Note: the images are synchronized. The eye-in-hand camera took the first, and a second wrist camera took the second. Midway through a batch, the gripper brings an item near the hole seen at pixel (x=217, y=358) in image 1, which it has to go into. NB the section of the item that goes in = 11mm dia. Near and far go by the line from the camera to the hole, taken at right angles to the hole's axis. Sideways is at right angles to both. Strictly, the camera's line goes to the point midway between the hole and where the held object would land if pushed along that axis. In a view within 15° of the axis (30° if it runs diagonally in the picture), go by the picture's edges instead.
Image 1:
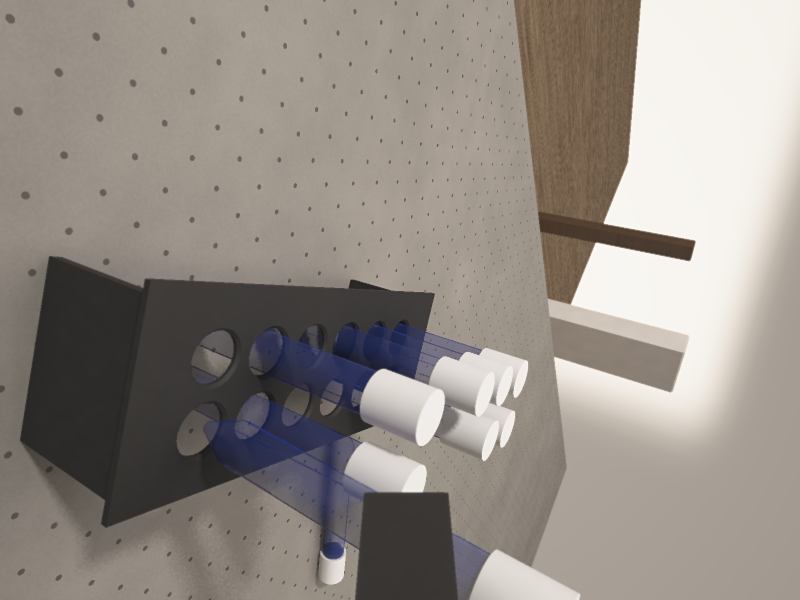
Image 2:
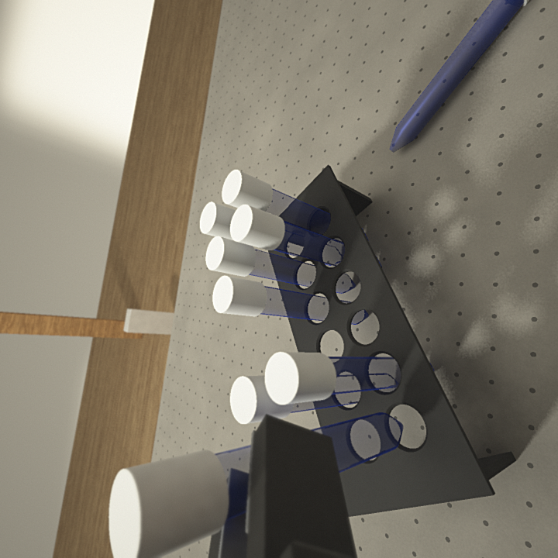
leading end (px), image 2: [399, 426]

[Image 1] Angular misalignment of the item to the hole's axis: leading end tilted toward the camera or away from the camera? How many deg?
away, 1°

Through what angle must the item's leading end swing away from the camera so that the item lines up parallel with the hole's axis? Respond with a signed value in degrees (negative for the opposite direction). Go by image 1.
-1

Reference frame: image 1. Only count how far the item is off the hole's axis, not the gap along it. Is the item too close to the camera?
No.

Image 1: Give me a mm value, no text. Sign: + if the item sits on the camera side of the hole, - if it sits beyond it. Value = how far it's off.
-8.0
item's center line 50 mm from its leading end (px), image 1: [376, 524]
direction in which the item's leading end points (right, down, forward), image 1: [-0.83, -0.27, 0.49]
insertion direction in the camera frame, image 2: [0.75, 0.17, 0.64]
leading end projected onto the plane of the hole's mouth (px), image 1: [205, 425]
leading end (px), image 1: [207, 426]

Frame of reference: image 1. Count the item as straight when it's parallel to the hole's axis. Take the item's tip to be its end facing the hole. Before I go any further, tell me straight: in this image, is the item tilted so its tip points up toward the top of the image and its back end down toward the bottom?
Yes

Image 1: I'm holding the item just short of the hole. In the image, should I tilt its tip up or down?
Down
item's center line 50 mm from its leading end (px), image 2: [294, 460]
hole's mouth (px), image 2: [362, 440]
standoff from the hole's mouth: 0.7 mm

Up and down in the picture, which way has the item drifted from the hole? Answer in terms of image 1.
Down

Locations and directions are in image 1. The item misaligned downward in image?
Yes
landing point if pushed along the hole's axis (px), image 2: [400, 425]
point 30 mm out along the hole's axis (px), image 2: [305, 455]
